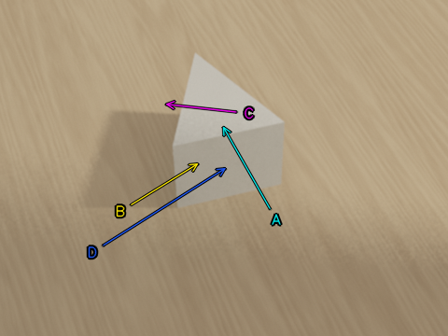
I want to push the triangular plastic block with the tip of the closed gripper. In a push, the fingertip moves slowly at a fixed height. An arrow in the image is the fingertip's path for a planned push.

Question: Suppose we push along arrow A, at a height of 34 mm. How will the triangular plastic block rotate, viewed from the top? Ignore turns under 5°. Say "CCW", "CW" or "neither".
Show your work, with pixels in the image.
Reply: The push goes from (269, 208) to (223, 127).
In the image, it goes mostly up.
The center of mass is at (218, 137). Projected to the push's height, it's at (217, 115).
The push's line passes through the center of mass.
Pushing up, through the center of mass, slides it with almost no turn.
Answer: neither
